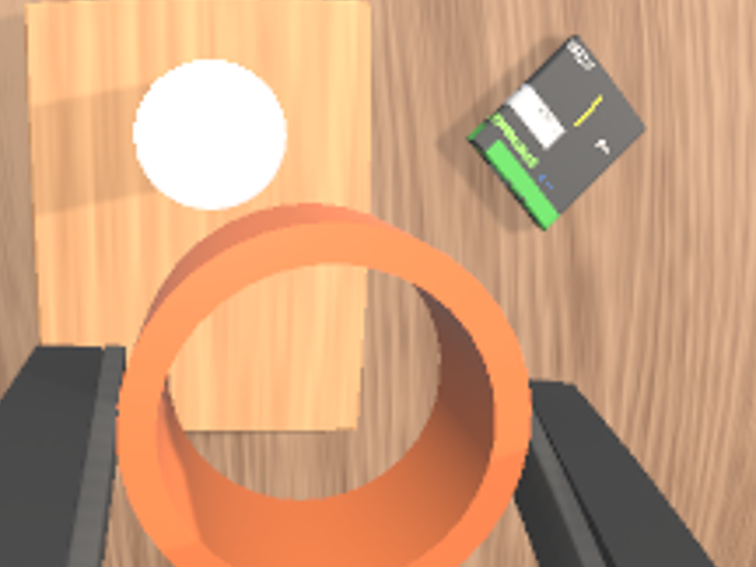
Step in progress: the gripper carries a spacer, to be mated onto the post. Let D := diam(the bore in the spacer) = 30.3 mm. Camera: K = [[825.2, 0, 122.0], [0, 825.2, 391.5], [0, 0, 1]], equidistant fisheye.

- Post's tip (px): (210, 135)
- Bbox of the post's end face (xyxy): [135, 61, 285, 208]
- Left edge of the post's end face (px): (135, 134)
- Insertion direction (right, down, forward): [0.07, -0.33, 0.94]
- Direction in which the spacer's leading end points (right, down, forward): [0.11, -0.30, 0.95]
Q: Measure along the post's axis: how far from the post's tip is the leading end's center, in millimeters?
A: Hard to tell when looking along the axis: about 38 to 52 mm. A side view would settle it.
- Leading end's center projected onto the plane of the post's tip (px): (266, 287)
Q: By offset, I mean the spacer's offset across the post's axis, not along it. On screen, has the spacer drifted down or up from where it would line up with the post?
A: Down
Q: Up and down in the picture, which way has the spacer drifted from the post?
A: Down
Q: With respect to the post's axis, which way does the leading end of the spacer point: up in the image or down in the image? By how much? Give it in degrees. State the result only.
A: Down, 2°
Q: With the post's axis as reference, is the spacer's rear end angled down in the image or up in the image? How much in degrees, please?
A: Up, 2°
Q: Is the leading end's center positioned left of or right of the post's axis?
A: Right
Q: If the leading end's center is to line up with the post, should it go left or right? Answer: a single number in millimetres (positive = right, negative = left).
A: -9.5
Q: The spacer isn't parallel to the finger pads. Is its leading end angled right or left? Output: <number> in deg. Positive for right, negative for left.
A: 3
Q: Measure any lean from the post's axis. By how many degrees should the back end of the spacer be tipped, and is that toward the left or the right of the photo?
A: 3°, toward the right.
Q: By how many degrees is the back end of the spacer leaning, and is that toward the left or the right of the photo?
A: 3°, toward the left.
